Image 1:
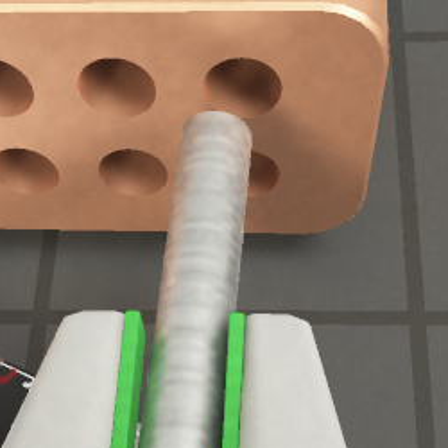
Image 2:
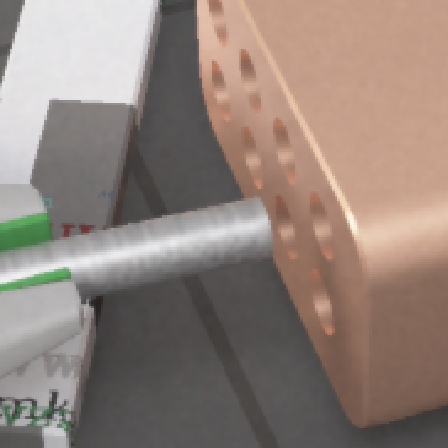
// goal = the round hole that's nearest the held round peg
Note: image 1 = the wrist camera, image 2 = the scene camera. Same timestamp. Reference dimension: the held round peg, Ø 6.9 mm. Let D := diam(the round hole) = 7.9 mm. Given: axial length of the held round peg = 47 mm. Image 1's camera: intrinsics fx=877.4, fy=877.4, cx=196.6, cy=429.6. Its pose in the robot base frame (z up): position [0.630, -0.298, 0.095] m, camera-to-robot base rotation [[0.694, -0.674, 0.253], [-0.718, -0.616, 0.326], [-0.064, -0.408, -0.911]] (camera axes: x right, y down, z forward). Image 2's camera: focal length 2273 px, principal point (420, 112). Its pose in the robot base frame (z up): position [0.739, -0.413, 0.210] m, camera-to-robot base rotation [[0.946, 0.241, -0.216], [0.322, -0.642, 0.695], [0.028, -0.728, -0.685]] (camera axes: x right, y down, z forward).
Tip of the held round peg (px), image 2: (264, 227)
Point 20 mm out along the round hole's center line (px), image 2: (145, 271)

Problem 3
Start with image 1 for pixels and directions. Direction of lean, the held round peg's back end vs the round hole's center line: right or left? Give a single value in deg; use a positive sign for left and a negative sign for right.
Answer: 1.8

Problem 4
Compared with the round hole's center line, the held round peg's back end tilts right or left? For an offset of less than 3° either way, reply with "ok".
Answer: ok
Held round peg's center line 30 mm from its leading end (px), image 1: (184, 415)
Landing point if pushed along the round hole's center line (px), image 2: (315, 214)

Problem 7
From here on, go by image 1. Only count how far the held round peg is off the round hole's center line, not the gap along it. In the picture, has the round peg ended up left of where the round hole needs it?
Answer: Yes

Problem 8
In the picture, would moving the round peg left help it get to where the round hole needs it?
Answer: No
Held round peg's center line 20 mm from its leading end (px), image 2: (84, 266)
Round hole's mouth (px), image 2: (321, 226)

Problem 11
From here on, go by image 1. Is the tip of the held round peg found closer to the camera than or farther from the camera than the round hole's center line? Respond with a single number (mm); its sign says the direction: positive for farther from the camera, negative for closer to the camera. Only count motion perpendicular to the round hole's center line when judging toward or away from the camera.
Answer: 0

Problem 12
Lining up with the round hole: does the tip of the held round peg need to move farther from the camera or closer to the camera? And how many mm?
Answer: 0 mm
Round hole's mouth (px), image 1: (242, 89)
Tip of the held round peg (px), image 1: (216, 137)
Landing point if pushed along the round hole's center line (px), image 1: (220, 91)
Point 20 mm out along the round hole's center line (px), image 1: (231, 257)

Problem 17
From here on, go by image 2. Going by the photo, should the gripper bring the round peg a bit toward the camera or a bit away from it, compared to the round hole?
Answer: A bit toward the camera, 2 mm.

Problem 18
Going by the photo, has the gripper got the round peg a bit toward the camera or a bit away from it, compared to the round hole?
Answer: A bit away from the camera, 2 mm.
